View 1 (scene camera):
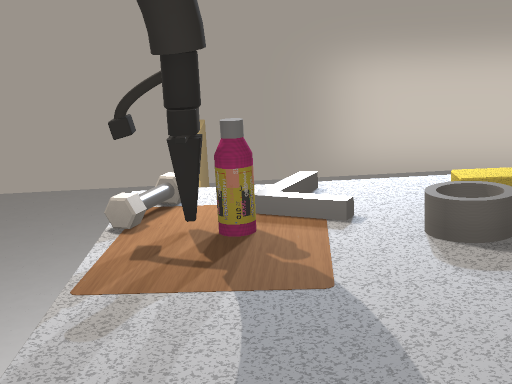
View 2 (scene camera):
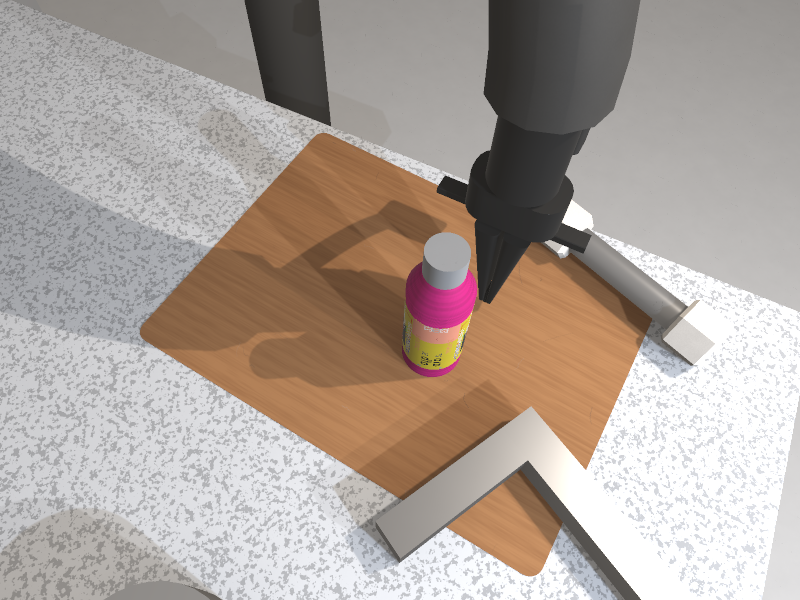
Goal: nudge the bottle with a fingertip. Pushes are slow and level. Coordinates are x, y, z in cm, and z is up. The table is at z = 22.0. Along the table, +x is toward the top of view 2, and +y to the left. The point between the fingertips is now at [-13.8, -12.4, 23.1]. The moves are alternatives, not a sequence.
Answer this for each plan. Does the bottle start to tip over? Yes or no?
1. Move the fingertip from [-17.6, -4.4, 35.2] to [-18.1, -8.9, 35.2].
Yes
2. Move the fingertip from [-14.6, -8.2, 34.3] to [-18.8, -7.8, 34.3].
Yes
